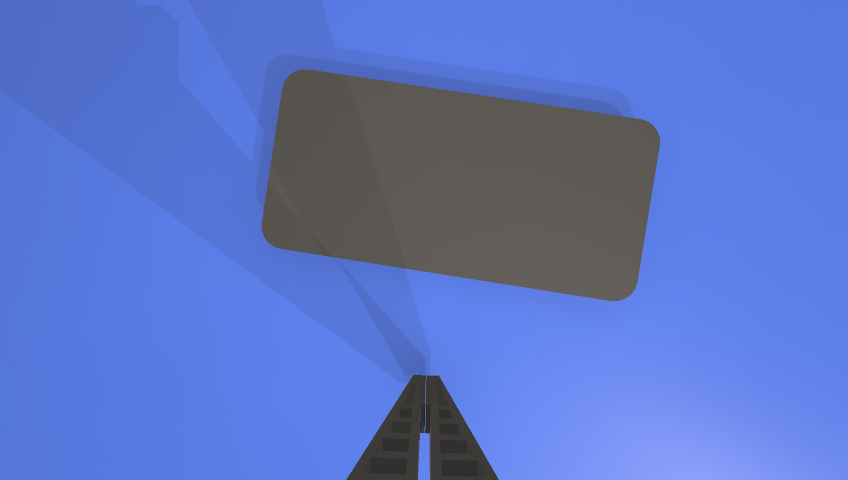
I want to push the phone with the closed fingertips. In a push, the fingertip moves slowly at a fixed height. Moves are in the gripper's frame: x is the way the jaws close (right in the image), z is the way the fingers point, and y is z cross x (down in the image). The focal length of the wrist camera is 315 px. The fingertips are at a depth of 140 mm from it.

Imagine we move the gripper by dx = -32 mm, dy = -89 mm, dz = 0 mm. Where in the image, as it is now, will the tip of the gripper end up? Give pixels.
[358, 185]

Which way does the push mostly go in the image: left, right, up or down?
up

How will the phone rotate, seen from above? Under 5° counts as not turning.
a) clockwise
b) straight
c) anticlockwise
a

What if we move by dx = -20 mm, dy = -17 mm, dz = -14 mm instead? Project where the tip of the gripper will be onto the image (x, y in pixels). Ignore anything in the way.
[376, 361]

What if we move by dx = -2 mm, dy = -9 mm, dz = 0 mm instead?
[421, 367]

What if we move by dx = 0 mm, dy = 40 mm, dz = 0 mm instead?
[423, 476]

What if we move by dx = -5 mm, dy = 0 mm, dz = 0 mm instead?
[414, 387]
